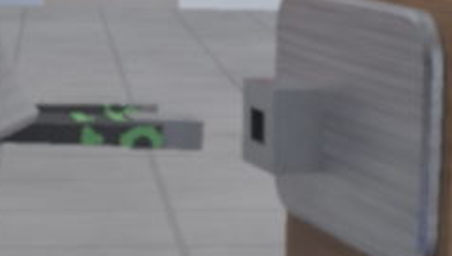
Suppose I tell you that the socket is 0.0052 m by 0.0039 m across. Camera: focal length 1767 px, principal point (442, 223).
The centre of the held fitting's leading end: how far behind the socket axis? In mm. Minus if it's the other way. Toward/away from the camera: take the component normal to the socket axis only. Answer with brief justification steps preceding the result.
Leading end at (197, 132), socket at (257, 125)
Gap along the axis ≈ 8.9 mm
Pushed straight in, it lands at (273, 130)
Its miss has a component of 16.2 px toward the viewer
Scale that way ≈ 2.8 px/mm
Offset = 16.2 / 2.8 = 5.8 mm
Answer: -5.8
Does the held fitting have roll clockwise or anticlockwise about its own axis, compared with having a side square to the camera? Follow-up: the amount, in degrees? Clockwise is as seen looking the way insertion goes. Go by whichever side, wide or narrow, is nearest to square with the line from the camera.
clockwise, 10°
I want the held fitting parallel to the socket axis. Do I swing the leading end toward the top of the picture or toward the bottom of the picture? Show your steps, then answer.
Leading end at (197, 132)
10 mm back along its center line: (108, 130)
If it were straight, that would be at (108, 134)
The difference has a component of 4.4 px toward the top of the picture
At about 9.22 px/mm, that's 4.4 / 9.22 = 0.5 mm
Its tail end leans asin(0.5 / 10) = 3° that way, so its leading end points toward the bottom of the picture
Answer: up
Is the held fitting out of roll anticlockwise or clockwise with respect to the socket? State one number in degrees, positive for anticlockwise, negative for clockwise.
-3
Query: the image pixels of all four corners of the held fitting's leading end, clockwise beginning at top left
(192, 113), (204, 121), (202, 150), (190, 142)
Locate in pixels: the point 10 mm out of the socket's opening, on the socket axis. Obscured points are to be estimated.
(173, 128)
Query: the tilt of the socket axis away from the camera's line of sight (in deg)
72°
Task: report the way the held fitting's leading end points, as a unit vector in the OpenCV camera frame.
[0.91, 0.00, 0.42]
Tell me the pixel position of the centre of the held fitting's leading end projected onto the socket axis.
(182, 127)
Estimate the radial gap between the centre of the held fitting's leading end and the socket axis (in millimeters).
5.8 mm
